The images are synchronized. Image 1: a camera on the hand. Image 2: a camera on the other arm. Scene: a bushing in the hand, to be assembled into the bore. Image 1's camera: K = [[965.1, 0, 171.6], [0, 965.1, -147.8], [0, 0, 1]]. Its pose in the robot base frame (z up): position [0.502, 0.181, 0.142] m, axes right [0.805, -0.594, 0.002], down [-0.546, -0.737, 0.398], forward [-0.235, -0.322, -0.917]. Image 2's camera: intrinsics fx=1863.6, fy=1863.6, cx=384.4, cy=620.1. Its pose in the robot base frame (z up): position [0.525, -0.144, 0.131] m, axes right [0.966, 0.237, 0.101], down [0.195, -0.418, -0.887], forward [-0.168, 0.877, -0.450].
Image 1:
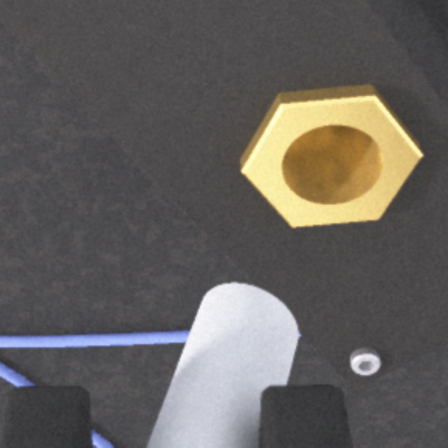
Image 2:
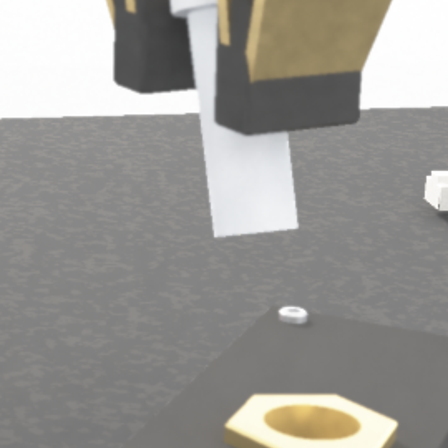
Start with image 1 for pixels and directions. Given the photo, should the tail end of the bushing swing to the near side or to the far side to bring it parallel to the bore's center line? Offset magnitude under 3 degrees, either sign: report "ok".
Far side
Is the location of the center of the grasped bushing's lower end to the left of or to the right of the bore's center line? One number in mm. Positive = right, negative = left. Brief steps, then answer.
Leading end at (248, 322), bore at (332, 165)
Gap along the axis ≈ 23.6 mm
Pushed straight in, it lands at (235, 177)
Its miss has a component of 97.1 px left
Scale that way ≈ 7.3 px/mm
Offset = 97.1 / 7.3 = 13.3 mm
Answer: -13.3
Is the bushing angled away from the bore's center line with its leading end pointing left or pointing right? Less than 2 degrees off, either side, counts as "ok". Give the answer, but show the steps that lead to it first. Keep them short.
Leading end at (248, 322)
10 mm back along its center line: (225, 397)
If it were straight, that would be at (255, 402)
The difference has a component of 29.9 px left
At about 9.41 px/mm, that's 29.9 / 9.41 = 3.2 mm
Its tail end leans asin(3.2 / 10) = 19° that way, so its leading end points right
Answer: Right
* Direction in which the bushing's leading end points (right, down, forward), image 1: [0.32, -0.37, 0.87]
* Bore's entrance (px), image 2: (312, 422)
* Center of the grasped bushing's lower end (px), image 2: (256, 232)
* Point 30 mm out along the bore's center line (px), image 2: (331, 210)
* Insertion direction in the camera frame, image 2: [-0.10, 0.89, 0.45]
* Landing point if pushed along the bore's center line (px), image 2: (244, 393)
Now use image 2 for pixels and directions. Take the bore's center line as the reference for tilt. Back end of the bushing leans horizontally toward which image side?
Left
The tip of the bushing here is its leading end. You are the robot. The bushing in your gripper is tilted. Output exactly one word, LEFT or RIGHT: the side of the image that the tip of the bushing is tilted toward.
RIGHT
